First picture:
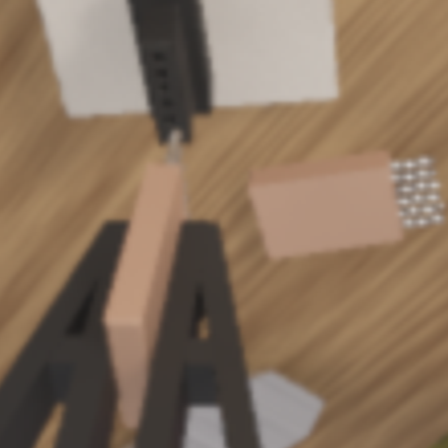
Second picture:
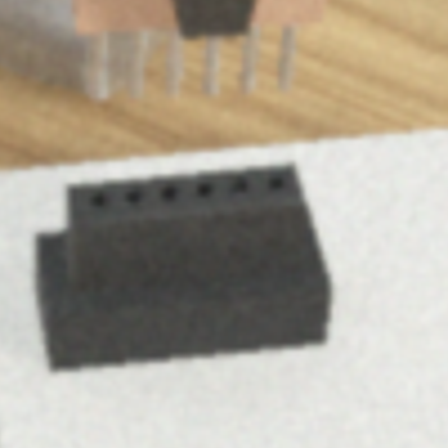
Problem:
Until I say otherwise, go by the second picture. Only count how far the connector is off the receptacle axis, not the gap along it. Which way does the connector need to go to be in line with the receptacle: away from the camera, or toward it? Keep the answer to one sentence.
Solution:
It needs to go away from the camera.

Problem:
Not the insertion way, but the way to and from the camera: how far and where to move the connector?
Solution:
3 mm farther from the camera

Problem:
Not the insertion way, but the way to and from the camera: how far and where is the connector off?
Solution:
3 mm too close to the camera

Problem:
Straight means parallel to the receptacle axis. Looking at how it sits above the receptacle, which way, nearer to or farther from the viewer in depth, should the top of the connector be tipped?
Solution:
Toward the viewer

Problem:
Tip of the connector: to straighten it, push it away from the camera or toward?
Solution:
Away

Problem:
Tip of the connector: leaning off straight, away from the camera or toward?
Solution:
Toward
